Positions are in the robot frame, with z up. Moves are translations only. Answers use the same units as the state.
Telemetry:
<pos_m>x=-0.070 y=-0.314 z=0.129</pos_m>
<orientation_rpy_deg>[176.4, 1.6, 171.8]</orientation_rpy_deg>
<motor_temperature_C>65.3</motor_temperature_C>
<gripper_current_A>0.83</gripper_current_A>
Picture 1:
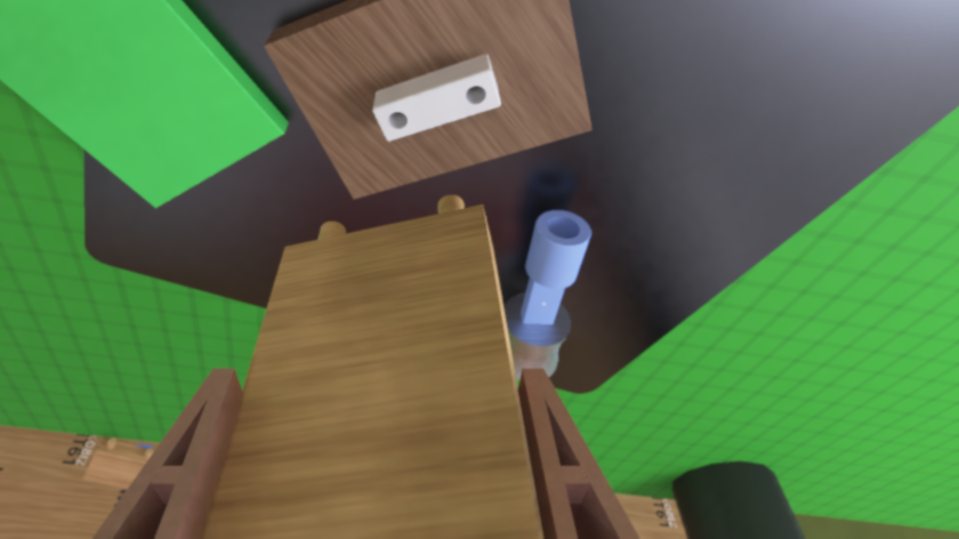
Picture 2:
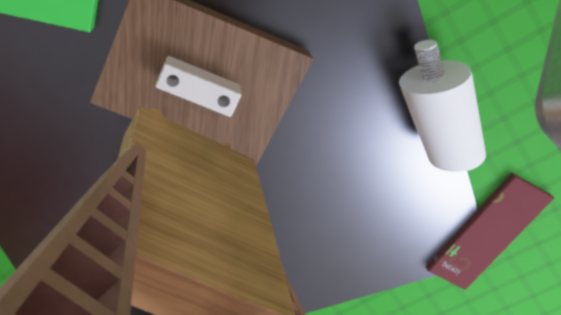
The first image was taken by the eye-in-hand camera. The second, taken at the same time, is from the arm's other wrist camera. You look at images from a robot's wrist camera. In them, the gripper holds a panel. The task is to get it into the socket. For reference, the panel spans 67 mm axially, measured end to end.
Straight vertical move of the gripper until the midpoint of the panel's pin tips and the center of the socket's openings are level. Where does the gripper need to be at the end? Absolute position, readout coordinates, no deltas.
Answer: x=-0.070 y=-0.314 z=0.066
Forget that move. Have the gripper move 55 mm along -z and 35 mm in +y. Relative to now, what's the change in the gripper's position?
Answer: x=0.000 y=0.035 z=-0.055
